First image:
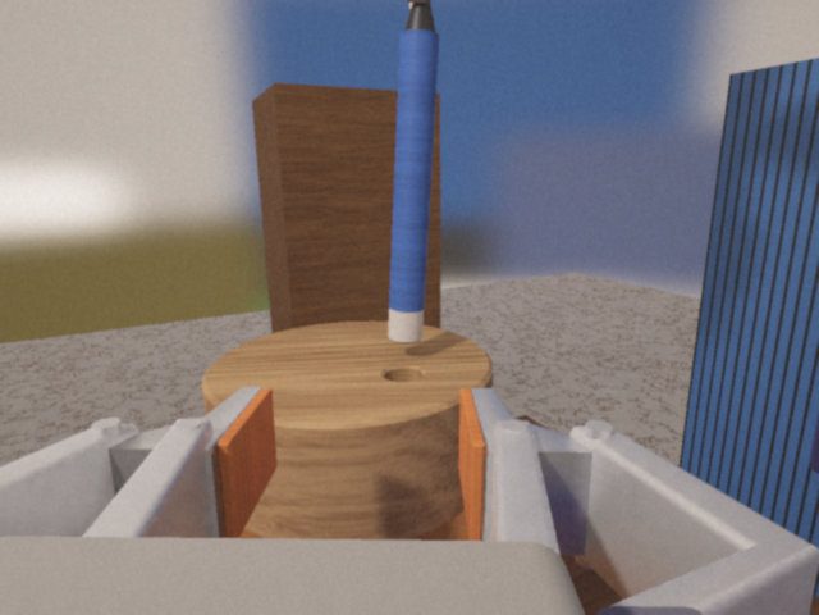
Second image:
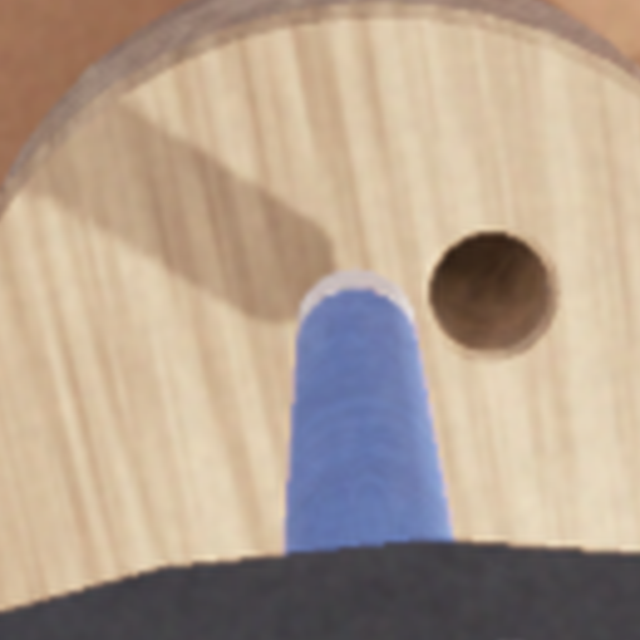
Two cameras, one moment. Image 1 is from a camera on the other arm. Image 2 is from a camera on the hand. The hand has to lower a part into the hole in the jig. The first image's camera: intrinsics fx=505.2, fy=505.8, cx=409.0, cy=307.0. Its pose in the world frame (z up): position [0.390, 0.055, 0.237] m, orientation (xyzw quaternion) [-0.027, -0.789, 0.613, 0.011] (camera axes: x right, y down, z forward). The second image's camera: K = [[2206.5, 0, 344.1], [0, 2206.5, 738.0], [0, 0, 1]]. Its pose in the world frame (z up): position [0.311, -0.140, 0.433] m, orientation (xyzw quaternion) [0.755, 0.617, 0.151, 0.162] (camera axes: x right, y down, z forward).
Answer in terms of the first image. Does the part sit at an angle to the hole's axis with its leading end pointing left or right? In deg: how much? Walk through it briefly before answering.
Leading end at (405, 339)
50 mm back along its center line: (411, 217)
If it were straight, that would be at (402, 217)
The difference has a component of 8.4 px right
At about 2.56 px/mm, that's 8.4 / 2.56 = 3.3 mm
Its back end leans asin(3.3 / 50) = 4° that way, so its leading end points left
Answer: 4 deg left
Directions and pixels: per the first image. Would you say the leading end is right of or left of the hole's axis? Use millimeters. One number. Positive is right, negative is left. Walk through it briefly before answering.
Leading end at (405, 339), hole at (403, 373)
Gap along the axis ≈ 8.2 mm
Pushed straight in, it lands at (405, 357)
Its miss has a component of 2.1 px right
Scale that way ≈ 2.48 px/mm
Offset = 2.1 / 2.48 = 0.8 mm
Answer: 0.8
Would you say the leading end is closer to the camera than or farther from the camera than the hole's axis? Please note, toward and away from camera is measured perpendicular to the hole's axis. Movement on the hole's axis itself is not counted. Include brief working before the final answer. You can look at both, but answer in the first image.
The first image: leading end at (405, 339), hole at (403, 373)
The second image: leading end at (355, 327), hole at (489, 294)
Let g be the gap along the axis, d the offset away from the first image's camera, and s the offset to the right in the first image
s ≈ 0.8 mm
In the first image it looks 13.9 mm out along the axis: 0.93 g + 0.37 d = 13.9
In the second image it looks -16.4 mm across the axis (right is positive): -0.98 d + 0.2 s = -16.4
Solving: g = 8.2 mm, d = 16.9 mm
Answer: Farther
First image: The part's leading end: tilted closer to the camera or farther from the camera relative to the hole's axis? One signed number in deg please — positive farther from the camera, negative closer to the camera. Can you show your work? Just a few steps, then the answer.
If it were straight, the part would be seen about 72° from end-on
It's seen about 73° from end-on
Its back end leans 73 - 72 = 1° farther from the camera, so its leading end points closer to the camera
Answer: -1
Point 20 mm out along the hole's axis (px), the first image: (402, 323)
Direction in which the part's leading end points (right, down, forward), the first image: [-0.05, 0.97, 0.24]
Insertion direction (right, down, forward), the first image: [0.02, 0.97, 0.25]
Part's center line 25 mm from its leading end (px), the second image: (358, 372)
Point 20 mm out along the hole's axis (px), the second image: (505, 337)
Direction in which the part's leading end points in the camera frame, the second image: [-0.01, -0.37, 0.93]
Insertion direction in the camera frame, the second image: [-0.03, -0.43, 0.90]
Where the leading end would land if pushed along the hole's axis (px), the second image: (353, 309)
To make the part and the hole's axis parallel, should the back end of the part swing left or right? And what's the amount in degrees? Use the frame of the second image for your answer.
1 deg right
